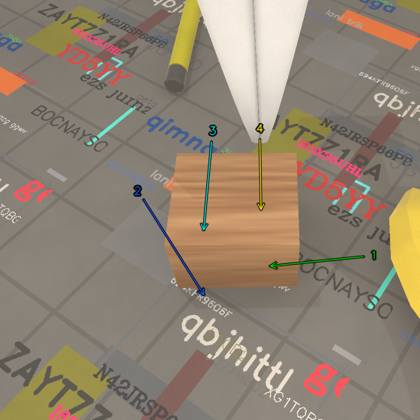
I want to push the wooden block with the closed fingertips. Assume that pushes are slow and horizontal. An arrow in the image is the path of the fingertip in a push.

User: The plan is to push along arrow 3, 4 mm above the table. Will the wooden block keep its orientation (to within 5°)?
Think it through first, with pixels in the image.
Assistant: The push goes from (211, 141) to (203, 229).
In the image, it goes mostly down.
The center of mass is at (237, 220). Projected to the push's height, it's at (239, 237).
The push's line passes left of the center of mass.
Pushing down, left of the center of mass, turns it counterclockwise.
Answer: No.
